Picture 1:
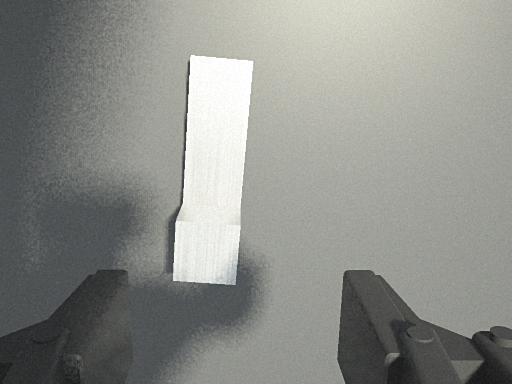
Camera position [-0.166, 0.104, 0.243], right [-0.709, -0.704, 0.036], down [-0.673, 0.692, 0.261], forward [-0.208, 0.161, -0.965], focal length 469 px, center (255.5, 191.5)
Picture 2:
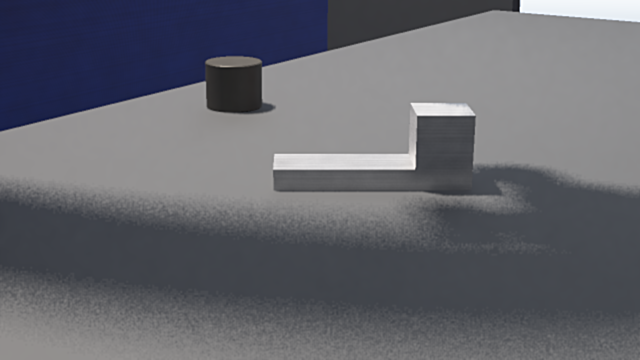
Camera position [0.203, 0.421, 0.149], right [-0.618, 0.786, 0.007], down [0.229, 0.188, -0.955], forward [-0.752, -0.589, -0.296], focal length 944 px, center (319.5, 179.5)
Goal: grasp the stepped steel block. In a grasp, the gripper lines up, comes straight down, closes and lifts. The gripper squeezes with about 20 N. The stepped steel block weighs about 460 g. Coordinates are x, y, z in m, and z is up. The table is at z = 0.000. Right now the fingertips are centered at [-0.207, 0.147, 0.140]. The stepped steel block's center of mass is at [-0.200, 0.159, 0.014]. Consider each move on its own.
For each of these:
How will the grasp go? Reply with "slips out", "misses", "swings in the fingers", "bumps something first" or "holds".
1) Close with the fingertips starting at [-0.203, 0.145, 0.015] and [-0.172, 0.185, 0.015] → slips out
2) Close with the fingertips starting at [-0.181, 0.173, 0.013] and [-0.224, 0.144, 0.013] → holds
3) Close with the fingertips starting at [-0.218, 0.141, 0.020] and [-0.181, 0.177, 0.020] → holds
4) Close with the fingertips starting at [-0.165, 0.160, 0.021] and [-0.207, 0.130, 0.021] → misses
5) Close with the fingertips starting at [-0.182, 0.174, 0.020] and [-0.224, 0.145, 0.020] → holds
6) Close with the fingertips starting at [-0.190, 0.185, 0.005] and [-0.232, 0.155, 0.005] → holds
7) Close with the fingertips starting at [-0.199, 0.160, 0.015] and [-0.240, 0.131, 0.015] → bumps something first
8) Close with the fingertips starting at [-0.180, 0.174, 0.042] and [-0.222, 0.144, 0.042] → misses
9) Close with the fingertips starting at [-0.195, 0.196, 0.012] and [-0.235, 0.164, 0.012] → holds
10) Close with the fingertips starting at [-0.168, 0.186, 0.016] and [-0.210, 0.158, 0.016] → bumps something first
